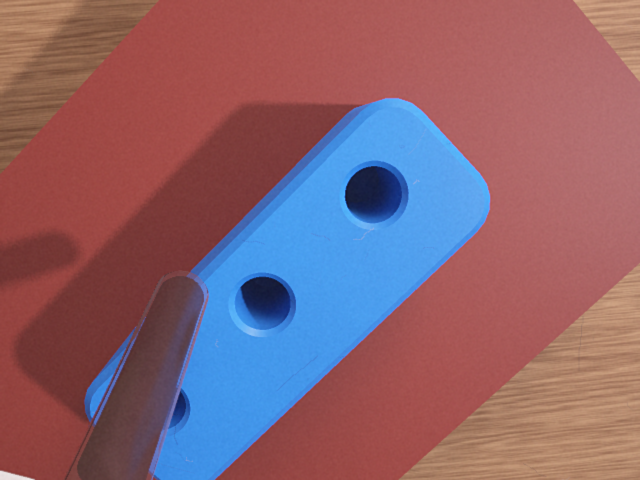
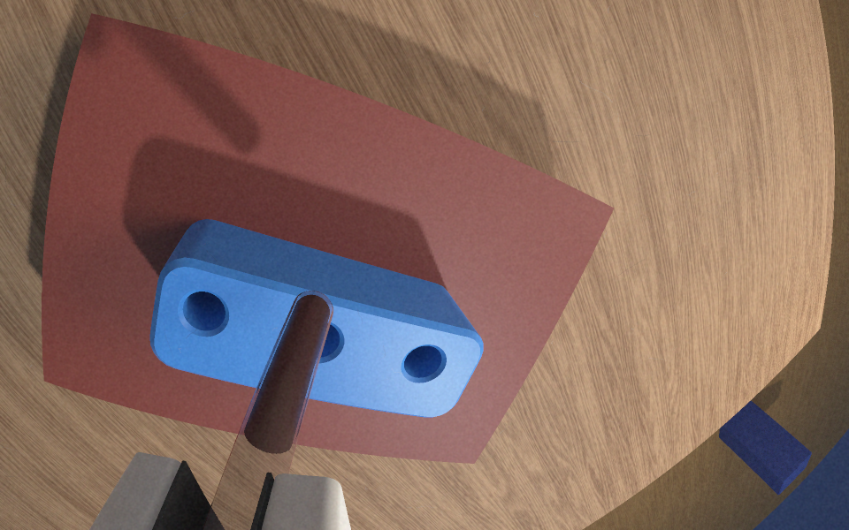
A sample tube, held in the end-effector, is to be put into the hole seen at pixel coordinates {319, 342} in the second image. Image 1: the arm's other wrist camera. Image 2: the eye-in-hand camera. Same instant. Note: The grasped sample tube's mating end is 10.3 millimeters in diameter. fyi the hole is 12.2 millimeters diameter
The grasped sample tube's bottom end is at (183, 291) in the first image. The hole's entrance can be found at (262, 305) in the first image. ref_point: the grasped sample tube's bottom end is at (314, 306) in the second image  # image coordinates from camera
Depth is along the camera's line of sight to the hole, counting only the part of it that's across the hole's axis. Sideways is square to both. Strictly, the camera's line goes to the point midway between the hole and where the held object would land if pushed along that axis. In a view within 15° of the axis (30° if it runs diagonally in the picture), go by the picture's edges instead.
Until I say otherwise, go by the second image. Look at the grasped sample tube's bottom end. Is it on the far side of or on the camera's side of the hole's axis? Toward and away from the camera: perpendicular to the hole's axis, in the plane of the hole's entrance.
camera's side
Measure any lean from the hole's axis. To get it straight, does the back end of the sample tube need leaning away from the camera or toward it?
Toward the camera
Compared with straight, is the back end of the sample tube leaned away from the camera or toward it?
Away from the camera
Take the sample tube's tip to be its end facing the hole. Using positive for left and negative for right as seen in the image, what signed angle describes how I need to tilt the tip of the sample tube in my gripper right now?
15°
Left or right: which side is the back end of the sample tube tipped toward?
Left
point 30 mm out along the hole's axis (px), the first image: (252, 363)
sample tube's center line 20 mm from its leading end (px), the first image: (157, 356)
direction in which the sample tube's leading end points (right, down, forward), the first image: [0.00, -0.46, 0.89]
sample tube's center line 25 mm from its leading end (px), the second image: (290, 371)
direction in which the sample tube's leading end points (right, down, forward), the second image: [0.00, -0.46, 0.89]
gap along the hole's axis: 8.5 mm
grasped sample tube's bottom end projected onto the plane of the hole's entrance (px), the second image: (312, 291)
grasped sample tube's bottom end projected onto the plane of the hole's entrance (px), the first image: (191, 279)
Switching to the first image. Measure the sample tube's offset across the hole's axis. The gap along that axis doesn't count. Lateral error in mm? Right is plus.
-16.1 mm
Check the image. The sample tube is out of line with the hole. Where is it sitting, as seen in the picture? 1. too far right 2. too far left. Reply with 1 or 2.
2
